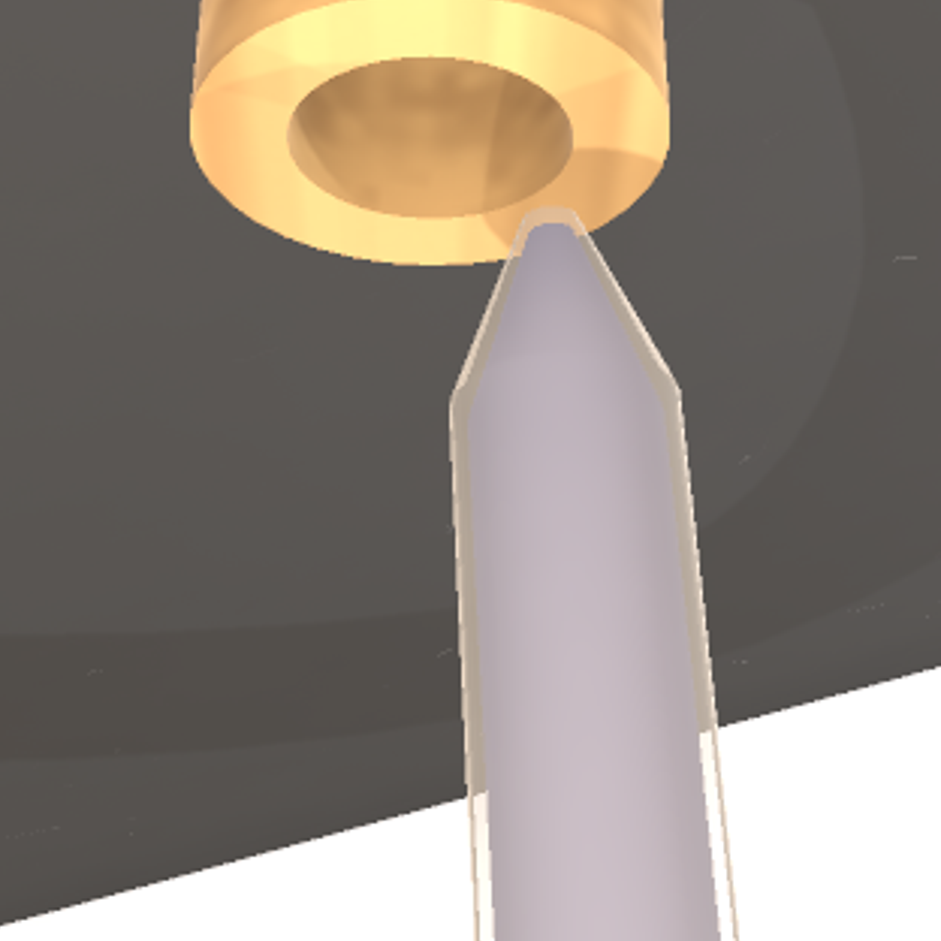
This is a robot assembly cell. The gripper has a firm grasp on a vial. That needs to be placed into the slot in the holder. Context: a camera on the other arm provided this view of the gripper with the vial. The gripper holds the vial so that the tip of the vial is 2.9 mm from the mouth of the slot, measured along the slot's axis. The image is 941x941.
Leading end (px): [549, 219]
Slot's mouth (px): [430, 142]
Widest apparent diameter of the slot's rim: 286 px
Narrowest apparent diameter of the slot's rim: 161 px
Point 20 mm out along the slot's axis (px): [424, 533]
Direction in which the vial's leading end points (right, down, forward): [-0.05, -0.85, 0.52]
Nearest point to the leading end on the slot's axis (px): [429, 193]
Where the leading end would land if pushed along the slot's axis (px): [548, 168]
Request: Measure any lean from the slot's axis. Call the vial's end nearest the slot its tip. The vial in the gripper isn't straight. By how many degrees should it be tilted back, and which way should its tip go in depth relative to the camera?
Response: 4°, tip away from the camera
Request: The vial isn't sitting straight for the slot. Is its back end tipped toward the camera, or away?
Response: Away
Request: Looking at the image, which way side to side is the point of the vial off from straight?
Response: Left
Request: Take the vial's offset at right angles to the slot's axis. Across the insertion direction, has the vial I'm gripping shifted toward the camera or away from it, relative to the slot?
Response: It has shifted away from the camera.
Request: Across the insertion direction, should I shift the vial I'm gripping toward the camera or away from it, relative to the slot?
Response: I should shift it toward the camera.
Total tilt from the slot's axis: 5°
